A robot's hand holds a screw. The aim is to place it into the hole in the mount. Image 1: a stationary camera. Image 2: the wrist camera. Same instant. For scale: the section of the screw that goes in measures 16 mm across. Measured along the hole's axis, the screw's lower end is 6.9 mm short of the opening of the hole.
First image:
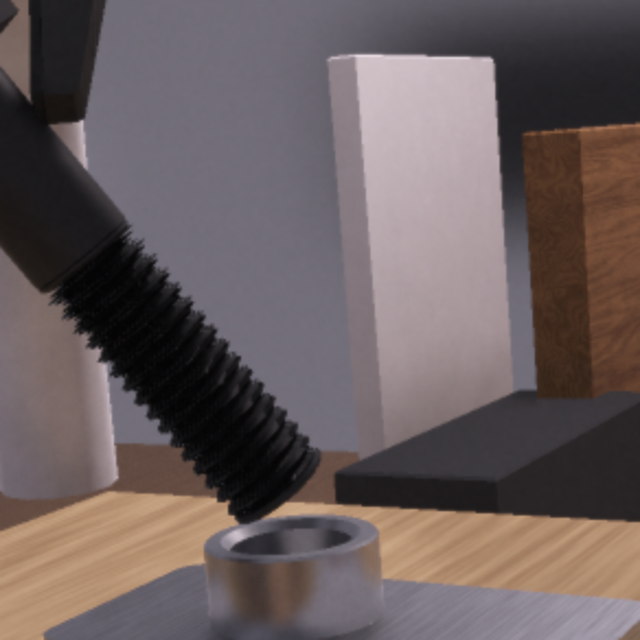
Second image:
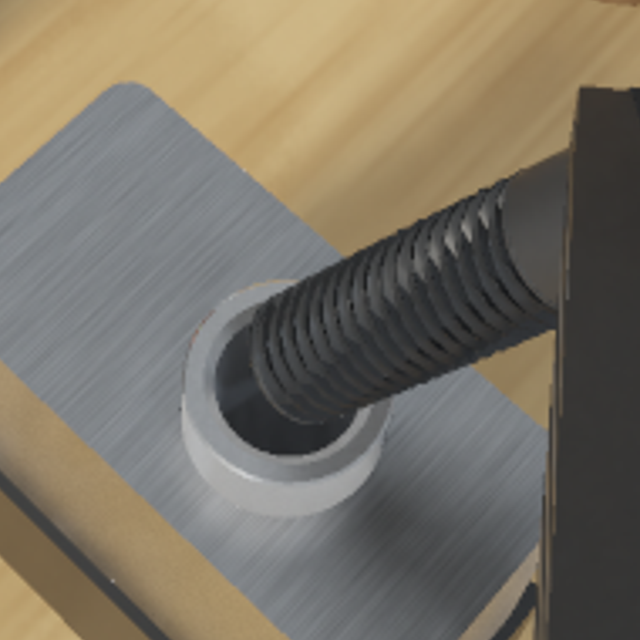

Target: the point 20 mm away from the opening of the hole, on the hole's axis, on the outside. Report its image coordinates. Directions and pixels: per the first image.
(278, 398)
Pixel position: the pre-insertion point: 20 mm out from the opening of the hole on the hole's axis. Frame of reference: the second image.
(299, 313)
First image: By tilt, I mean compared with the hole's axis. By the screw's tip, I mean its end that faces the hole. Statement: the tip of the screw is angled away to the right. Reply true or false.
true
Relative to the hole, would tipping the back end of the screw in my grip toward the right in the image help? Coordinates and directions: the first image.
Yes
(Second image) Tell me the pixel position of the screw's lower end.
(300, 358)
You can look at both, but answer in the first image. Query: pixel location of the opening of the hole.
(290, 535)
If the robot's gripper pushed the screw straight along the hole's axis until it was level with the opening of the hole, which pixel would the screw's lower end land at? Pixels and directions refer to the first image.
(284, 536)
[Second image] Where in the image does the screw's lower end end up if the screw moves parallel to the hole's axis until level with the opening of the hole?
(297, 379)
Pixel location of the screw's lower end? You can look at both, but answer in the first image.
(280, 489)
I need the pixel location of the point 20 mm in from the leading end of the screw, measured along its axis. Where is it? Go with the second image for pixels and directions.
(413, 306)
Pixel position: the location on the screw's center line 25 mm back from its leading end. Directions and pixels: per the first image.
(167, 355)
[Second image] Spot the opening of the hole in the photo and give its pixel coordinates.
(289, 379)
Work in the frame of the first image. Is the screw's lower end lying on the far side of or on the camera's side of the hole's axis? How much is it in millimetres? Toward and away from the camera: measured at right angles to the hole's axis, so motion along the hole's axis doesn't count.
0.1 mm to the camera's side
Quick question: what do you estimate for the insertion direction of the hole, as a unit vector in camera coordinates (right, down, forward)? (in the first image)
[0.08, 0.98, 0.17]
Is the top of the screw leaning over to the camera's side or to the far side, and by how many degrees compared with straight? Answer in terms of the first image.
To the camera's side, 5 degrees.
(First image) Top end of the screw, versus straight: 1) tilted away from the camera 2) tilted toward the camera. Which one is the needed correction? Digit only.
1
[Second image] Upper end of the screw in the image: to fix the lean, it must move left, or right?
left
